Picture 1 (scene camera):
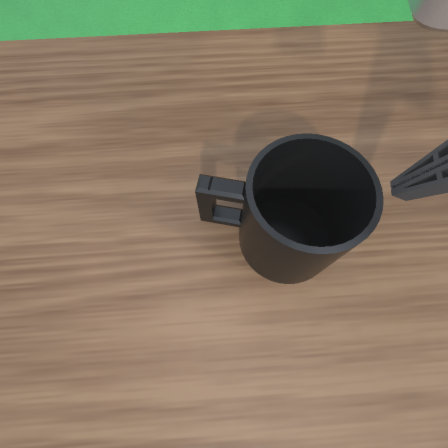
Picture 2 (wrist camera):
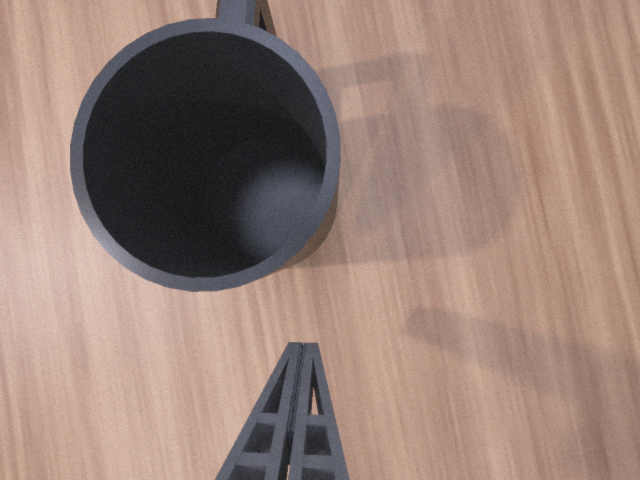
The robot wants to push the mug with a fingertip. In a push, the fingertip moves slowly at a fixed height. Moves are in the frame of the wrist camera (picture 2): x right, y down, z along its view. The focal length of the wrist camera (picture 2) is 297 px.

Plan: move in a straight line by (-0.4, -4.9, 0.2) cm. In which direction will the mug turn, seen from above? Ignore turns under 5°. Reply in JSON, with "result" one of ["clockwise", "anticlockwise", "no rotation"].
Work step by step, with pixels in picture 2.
The push goes from (303, 356) to (292, 216).
In picture 2, it goes mostly up.
The center of mass is at (251, 172). Projected to the push's height, it's at (242, 163).
The push's line passes right of the center of mass.
Pushing up, right of the center of mass, turns it counterclockwise.
Answer: {"result": "anticlockwise"}

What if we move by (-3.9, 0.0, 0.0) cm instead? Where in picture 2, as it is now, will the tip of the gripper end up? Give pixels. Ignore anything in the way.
(192, 356)

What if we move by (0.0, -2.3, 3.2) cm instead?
(307, 277)

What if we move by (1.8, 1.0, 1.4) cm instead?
(351, 368)

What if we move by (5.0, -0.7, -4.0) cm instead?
(530, 400)

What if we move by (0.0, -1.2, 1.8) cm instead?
(306, 310)

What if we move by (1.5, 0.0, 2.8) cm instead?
(341, 332)
